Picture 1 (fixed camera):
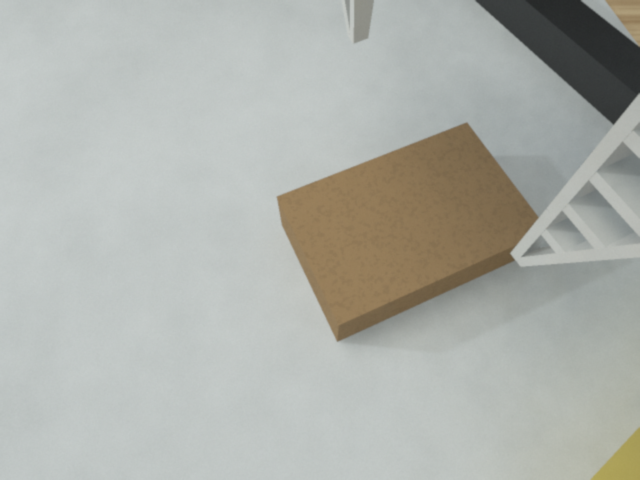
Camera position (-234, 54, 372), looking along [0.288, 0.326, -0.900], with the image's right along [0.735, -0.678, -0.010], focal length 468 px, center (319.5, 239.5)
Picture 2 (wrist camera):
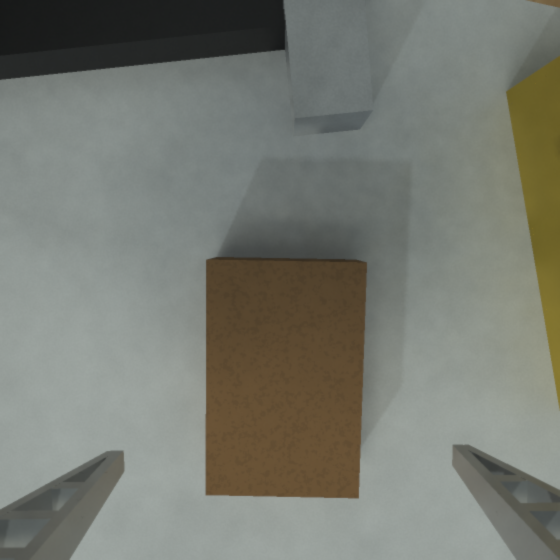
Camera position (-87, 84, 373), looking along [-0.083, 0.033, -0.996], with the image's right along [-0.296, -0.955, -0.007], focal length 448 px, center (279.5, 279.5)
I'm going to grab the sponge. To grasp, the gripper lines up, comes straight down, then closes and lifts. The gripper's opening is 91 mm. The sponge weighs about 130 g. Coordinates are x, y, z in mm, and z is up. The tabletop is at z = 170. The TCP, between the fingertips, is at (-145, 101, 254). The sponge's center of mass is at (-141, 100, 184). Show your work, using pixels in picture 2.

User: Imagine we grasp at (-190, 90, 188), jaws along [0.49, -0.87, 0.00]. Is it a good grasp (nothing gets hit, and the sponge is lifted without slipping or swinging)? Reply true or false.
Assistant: Open fingertips: (267, 546) and (415, 400)
Their height above the table: 18 mm
Way in: clear.
The fingers overlap it by 9 mm from their tips.
They only catch its edge, so the first finger pushes it aside.
Answer: false
